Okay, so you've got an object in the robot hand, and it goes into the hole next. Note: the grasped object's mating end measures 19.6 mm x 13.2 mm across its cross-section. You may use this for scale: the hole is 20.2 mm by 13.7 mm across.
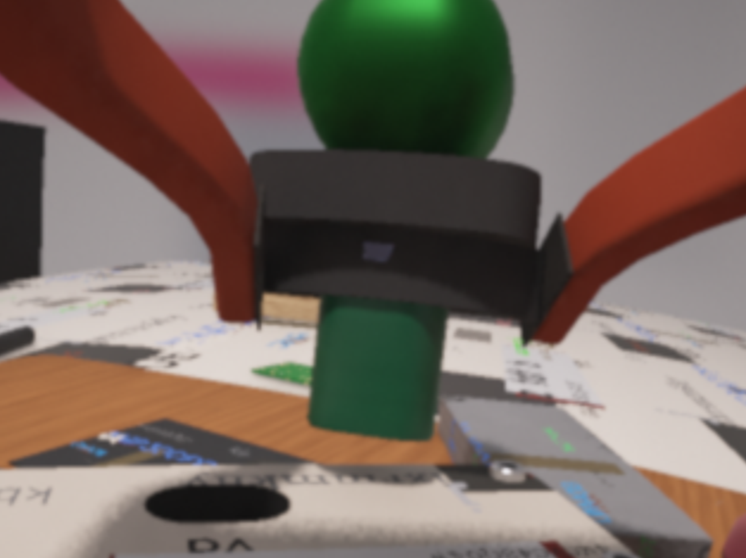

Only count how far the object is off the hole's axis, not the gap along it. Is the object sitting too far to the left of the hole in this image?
No
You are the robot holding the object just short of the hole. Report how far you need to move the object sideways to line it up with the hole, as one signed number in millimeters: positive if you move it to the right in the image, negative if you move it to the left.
-21 mm
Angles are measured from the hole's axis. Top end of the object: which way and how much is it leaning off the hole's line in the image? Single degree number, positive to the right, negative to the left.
2°
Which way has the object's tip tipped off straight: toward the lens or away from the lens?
Toward the lens, by 9°.
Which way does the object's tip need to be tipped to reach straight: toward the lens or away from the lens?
Away from the lens, by 9°.
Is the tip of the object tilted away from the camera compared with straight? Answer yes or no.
no
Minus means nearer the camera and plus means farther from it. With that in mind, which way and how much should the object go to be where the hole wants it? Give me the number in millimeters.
-15 mm
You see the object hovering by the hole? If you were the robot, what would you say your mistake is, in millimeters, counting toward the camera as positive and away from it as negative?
-15 mm
